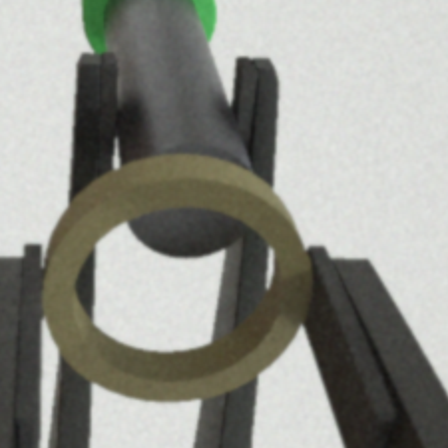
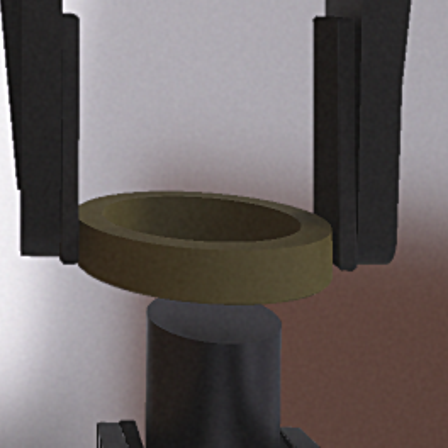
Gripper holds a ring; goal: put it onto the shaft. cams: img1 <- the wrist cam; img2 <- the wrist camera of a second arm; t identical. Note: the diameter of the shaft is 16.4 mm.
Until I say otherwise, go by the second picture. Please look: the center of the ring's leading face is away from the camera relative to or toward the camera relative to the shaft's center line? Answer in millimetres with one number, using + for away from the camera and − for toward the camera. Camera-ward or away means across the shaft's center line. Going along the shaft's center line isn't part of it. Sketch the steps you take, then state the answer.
The second picture: leading end at x=199, y=265, shaft at x=212, y=316
The first picture: leading end at x=173, y=270, shaft at x=191, y=203
Let g be the gap along the axis, d the offset away from the second picture's camera, and s the offset to the right in the second picture
s ≈ -1.7 mm
In the second picture it looks 5.6 mm out along the axis: 0.93 g + 0.36 d = 5.6
In the first picture it looks 7.1 mm out along the axis: 0.55 g - 0.74 d + 0.38 s = 7.1
Solving: g = 7.8 mm, d = -4.7 mm
Answer: -4.7

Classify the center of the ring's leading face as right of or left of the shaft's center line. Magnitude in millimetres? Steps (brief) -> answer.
Leading end at x=199, y=265, shaft at x=212, y=316
Gap along the axis ≈ 7.8 mm
Pushed straight on, it lands at x=198, y=329
Its miss has a component of 13.9 px left
Scale that way ≈ 8.38 px/mm
Offset = 13.9 / 8.38 = 1.7 mm
Answer: Left, 1.7 mm

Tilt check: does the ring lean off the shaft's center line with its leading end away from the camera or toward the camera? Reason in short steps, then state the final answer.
If it were straight, the ring would be seen about 71° from end-on
It's seen about 75° from end-on
Its tail end leans 75 - 71 = 4° away from the camera, so its leading end points toward the camera
Answer: Toward
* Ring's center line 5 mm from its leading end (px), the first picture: x=178, y=295
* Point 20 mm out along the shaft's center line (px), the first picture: x=212, y=310
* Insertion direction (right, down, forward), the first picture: [0.00, -0.62, 0.78]
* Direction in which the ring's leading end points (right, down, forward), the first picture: [0.00, -0.57, 0.82]
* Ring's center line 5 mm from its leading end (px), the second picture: x=199, y=224
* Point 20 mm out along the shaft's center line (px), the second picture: x=214, y=157
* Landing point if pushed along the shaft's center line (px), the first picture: x=167, y=232
